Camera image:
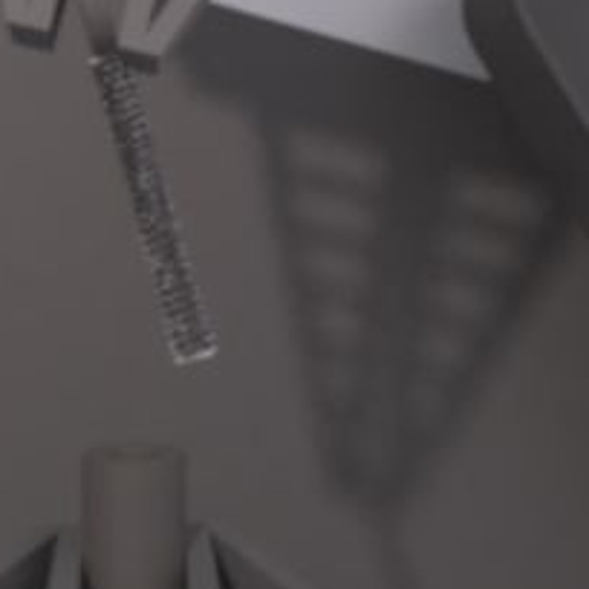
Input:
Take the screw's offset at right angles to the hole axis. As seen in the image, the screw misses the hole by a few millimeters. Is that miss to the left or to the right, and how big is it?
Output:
To the right, 5 mm
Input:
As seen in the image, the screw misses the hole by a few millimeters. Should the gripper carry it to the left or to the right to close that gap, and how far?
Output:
To the left, 5 mm
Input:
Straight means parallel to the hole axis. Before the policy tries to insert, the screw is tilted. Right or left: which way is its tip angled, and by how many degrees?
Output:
Right, 16 degrees
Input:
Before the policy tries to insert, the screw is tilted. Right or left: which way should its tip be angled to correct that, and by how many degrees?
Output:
Left, 16 degrees
